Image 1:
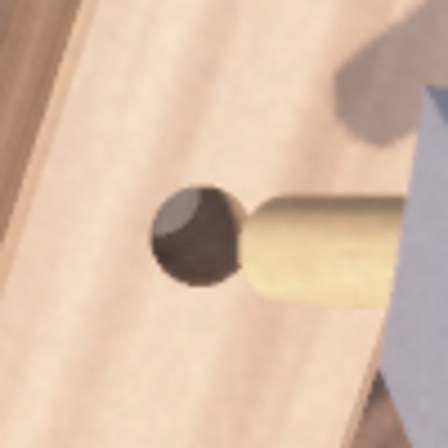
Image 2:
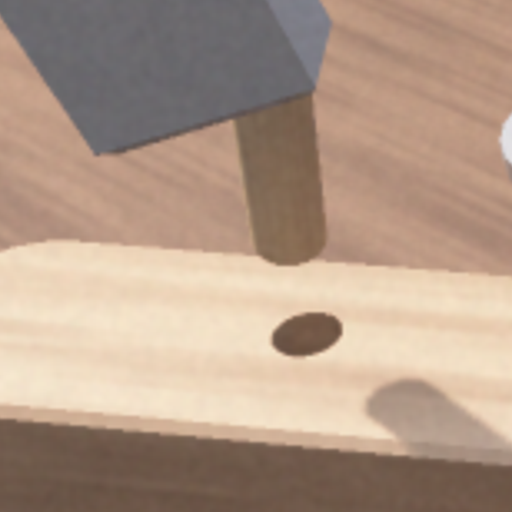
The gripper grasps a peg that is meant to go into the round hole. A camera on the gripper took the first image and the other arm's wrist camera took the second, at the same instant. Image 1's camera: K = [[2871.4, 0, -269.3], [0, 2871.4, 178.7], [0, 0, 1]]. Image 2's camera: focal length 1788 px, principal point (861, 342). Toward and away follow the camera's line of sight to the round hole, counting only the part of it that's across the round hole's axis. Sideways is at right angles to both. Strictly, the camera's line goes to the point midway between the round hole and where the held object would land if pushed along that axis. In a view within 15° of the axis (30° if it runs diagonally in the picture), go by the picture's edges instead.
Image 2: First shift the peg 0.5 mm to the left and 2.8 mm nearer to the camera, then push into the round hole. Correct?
No. That move goes the wrong way. Tilt the peg's tail end 3.9° to the left and 18.4° further from the camera, pivoting on its tip. Shift the peg 0.5 mm to the left and 2.8 mm further from the camera. Then push it straight in.
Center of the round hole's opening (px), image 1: (201, 236)
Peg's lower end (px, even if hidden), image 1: (283, 248)
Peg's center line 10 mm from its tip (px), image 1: (374, 252)
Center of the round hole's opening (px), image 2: (307, 334)
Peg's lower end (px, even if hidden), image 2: (289, 240)
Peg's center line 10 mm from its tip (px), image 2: (279, 161)
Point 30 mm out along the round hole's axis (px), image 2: (227, 27)
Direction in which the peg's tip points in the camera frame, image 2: [-0.18, 0.56, 0.81]
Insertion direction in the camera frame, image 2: [0.00, 0.77, 0.64]
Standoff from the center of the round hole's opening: 11.8 mm
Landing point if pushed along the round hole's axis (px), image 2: (318, 352)
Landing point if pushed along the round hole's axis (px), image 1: (246, 217)

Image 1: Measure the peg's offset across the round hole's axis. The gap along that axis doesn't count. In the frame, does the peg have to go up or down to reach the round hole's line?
It has to go down in the frame.

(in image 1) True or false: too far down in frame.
False
